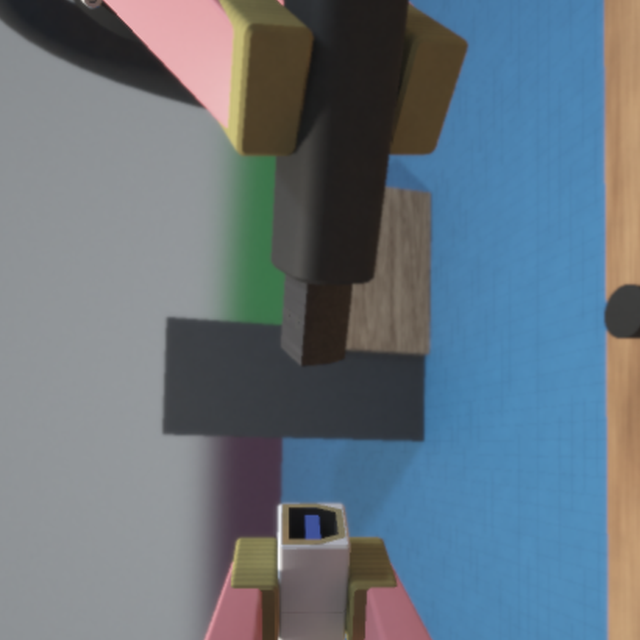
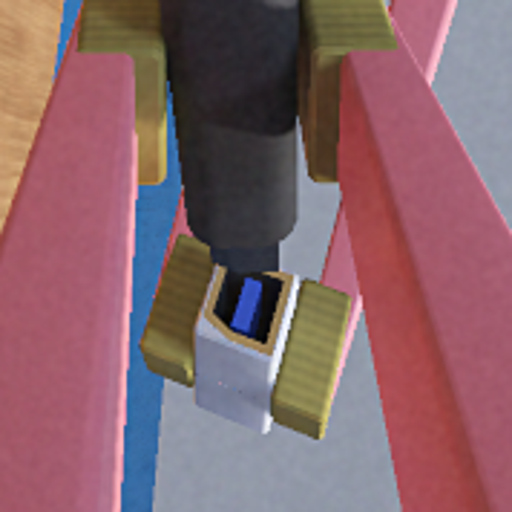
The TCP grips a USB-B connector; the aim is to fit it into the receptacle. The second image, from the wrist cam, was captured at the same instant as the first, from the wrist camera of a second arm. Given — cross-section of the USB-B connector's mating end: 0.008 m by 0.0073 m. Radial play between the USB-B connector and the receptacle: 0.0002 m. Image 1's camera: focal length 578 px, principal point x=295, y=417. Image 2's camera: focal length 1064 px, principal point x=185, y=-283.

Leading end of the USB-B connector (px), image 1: x=313, y=355
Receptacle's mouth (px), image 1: x=312, y=523
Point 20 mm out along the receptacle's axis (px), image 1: x=315, y=408
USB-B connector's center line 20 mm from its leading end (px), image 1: x=326, y=210
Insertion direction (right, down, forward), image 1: [-0.01, 0.90, 0.44]
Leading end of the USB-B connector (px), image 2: x=243, y=237
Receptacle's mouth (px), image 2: x=247, y=301
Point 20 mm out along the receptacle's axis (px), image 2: x=252, y=225
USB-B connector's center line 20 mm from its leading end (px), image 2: x=237, y=136
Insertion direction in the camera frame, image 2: [0.01, 0.79, 0.62]
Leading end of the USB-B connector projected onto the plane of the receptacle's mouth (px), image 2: x=237, y=338
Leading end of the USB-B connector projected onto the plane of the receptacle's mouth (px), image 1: x=310, y=505
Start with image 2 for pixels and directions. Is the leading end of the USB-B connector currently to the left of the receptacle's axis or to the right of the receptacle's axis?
Left
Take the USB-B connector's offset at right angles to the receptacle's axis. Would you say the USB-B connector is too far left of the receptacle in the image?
Yes
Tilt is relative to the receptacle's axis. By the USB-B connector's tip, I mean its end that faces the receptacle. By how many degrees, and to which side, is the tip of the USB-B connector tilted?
3° to the right
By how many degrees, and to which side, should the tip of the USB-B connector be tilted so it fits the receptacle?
3° to the left
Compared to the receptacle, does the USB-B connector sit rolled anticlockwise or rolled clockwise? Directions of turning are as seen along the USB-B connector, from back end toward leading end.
Anticlockwise
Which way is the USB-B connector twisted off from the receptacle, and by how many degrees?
Counterclockwise, 21°
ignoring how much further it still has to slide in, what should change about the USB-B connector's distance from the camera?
make it farther
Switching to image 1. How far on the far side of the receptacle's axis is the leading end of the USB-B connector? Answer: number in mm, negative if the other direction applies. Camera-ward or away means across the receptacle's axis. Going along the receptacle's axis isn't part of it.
+4.7
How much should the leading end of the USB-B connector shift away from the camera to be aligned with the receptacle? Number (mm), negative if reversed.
-4.7
